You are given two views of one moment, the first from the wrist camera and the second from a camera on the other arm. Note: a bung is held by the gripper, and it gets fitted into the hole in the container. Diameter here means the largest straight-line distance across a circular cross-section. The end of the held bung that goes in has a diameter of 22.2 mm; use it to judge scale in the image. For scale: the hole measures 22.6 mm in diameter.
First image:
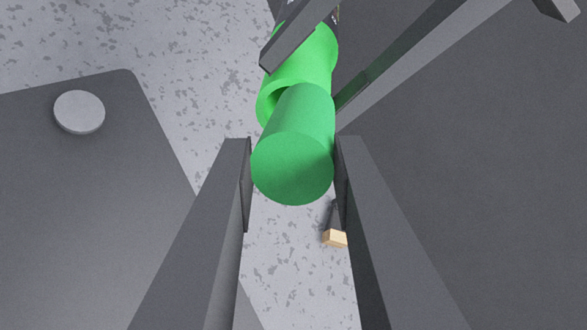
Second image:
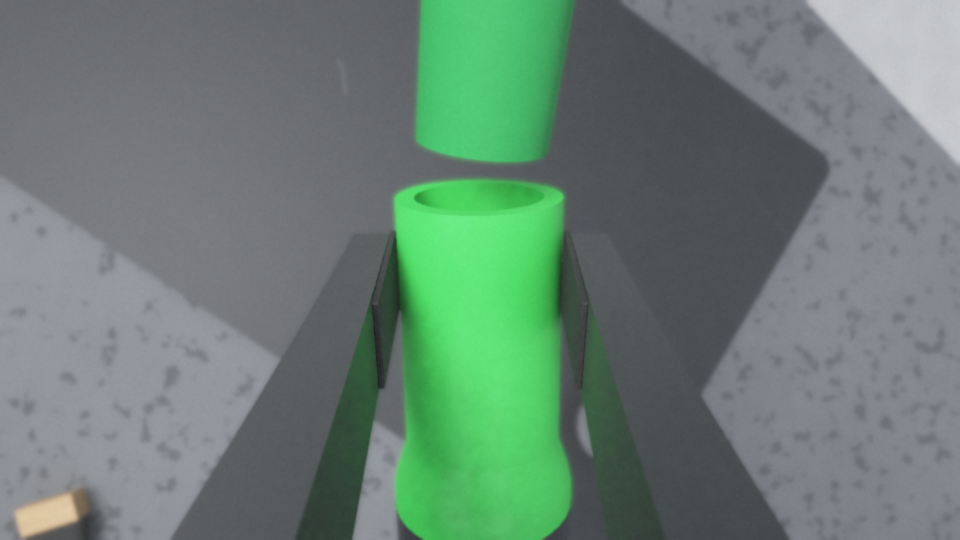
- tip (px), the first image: x=305, y=109
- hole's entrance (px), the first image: x=292, y=111
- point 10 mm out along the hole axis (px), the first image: x=289, y=125
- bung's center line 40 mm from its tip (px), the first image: x=293, y=162
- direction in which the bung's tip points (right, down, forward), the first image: [0.11, -0.48, 0.87]
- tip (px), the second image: x=481, y=144
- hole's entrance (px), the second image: x=479, y=195
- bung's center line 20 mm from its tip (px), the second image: x=496, y=9
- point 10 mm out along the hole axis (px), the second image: x=478, y=137
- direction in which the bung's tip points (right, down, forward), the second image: [-0.11, 0.92, 0.39]
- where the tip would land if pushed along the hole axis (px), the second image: x=482, y=208
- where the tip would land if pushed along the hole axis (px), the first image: x=307, y=96

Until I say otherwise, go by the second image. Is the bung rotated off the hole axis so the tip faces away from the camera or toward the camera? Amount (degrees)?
away, 5°

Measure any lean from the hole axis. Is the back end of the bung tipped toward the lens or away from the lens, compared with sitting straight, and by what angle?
Toward the lens, 5°

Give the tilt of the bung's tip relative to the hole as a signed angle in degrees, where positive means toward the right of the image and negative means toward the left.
-7°

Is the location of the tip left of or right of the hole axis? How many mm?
right, 0.6 mm

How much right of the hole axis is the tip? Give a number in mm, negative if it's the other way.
+0.6

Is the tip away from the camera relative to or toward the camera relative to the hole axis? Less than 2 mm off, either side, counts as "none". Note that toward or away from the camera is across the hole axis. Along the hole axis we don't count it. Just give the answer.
toward

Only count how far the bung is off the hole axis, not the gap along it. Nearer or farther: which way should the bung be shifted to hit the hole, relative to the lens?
Farther

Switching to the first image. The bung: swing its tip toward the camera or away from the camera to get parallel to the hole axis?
toward

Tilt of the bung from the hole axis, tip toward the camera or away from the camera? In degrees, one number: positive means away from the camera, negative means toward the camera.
+8
